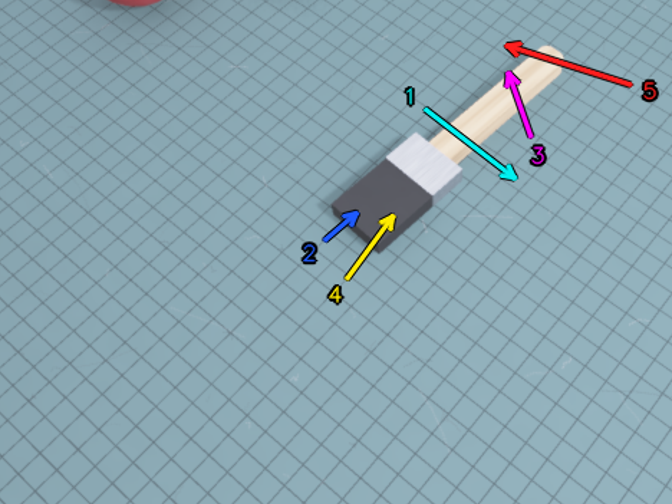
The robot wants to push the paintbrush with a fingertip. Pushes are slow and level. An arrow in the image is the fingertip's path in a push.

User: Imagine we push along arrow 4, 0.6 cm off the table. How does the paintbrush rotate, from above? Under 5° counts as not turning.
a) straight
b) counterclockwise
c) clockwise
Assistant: a
